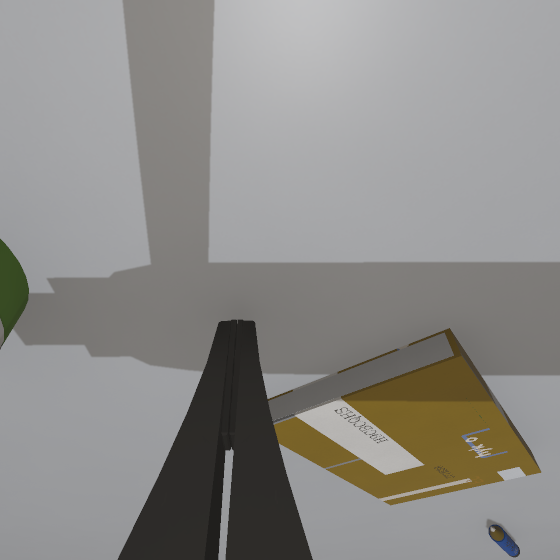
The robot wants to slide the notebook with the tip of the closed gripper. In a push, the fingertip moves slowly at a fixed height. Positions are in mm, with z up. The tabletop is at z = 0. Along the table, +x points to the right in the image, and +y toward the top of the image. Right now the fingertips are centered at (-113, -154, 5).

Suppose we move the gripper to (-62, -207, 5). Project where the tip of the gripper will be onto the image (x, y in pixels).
(373, 407)

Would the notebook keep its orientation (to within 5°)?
Yes
